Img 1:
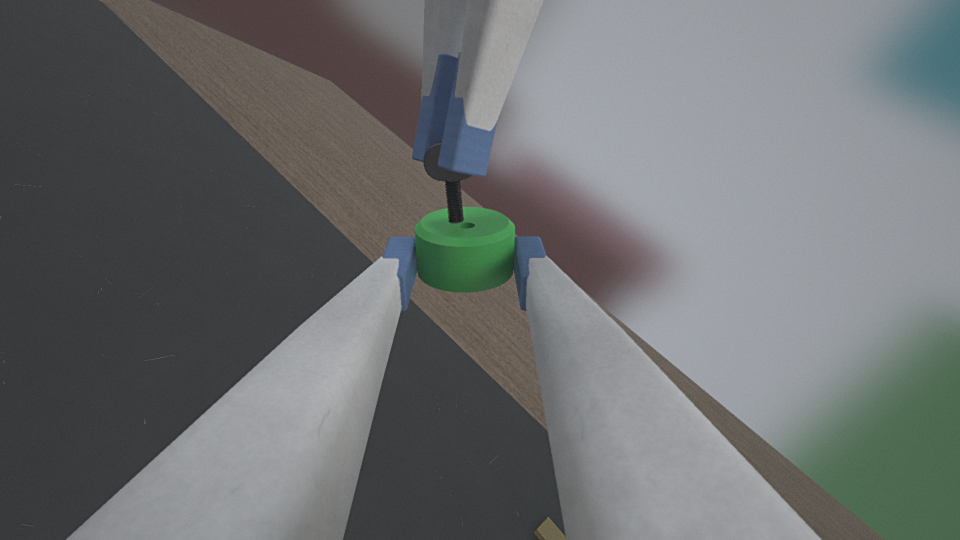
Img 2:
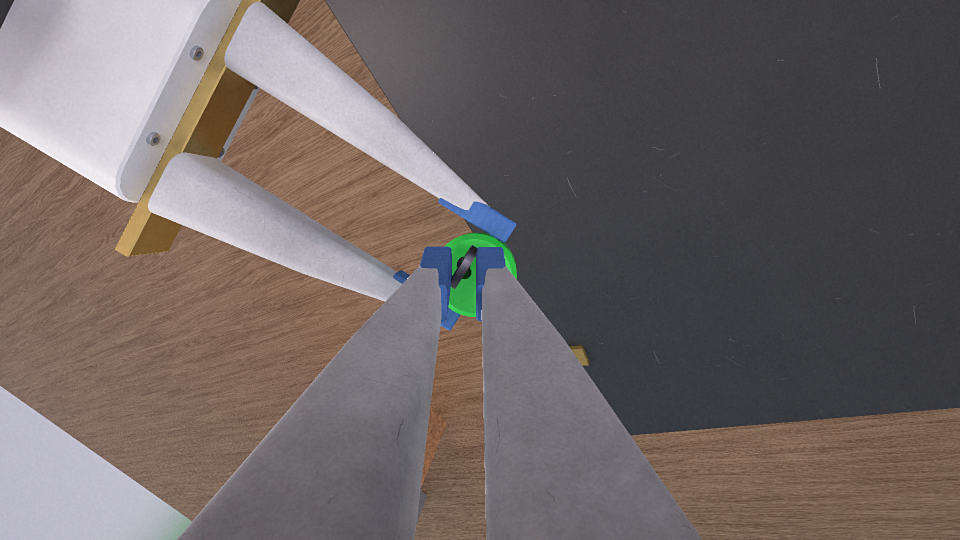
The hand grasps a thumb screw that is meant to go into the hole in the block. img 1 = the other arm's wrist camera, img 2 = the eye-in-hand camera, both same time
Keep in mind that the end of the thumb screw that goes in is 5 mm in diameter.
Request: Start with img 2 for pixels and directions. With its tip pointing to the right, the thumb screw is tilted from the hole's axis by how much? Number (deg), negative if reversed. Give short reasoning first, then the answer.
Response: Tip at [463, 263]
20 mm back along its center line: [463, 267]
If it were straight, that would be at [457, 268]
The difference has a component of 5.2 px to the right
At about 2.98 px/mm, that's 5.2 / 2.98 = 1.7 mm
Its tail end leans asin(1.7 / 20) = 5° that way, so its tip points to the left
Answer: -5
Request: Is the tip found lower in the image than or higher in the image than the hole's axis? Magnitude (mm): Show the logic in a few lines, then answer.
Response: Tip at [463, 263], hole at [464, 272]
Gap along the axis ≈ 2.2 mm
Pushed straight in, it lands at [464, 262]
Its miss has a component of 9.9 px toward the top of the picture
Scale that way ≈ 2.61 px/mm
Offset = 9.9 / 2.61 = 3.8 mm
Answer: 3.8 mm higher
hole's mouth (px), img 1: [466, 225]
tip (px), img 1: [456, 221]
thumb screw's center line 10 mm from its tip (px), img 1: [453, 189]
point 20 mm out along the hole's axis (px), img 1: [465, 162]
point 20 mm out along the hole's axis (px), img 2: [459, 279]
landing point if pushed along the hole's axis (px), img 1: [456, 227]
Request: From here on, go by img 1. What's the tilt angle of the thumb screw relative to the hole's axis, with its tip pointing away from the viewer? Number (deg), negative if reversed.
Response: -4
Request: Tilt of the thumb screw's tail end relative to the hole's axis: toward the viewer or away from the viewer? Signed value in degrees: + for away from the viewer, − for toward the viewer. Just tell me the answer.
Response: 4
